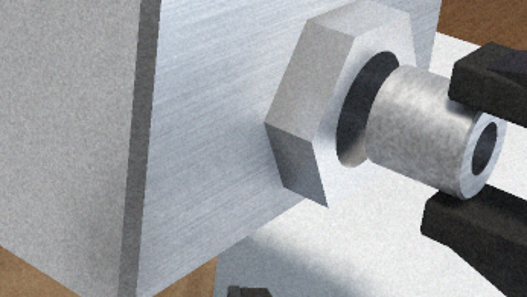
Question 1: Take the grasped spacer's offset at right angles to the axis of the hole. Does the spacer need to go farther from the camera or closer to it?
Closer to the camera, by 1 mm.
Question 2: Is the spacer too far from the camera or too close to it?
Too far from the camera, by 1 mm.
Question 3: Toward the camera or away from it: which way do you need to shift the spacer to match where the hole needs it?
Toward
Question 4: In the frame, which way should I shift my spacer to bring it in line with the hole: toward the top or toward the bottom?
bottom
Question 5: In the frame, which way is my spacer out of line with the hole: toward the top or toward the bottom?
top
